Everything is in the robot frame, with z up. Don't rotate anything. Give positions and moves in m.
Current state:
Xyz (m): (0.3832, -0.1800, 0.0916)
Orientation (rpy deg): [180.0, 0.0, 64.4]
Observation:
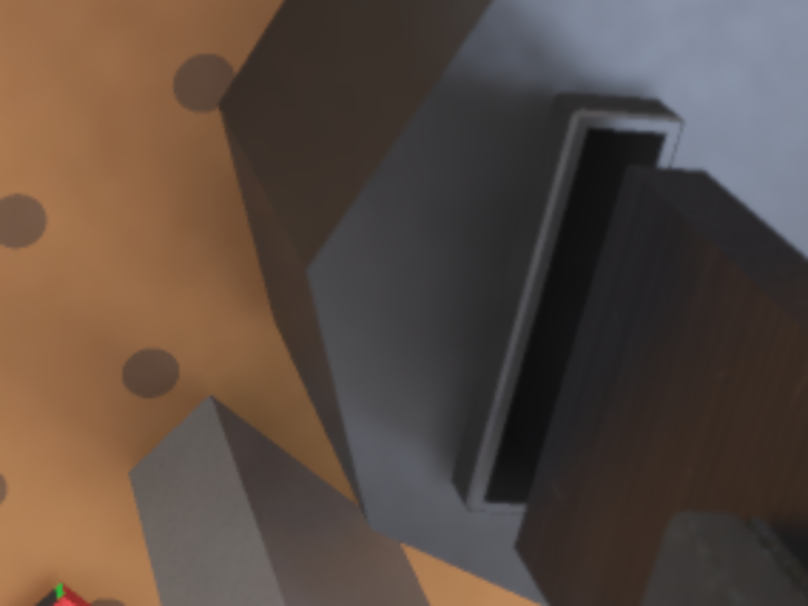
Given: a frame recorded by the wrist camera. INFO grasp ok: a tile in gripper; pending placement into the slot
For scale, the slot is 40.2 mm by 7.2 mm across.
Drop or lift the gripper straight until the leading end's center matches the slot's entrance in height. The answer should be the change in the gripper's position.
(0.0000, 0.0000, -0.0078)
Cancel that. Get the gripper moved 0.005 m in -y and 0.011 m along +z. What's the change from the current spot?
(0.0000, -0.0050, 0.0110)
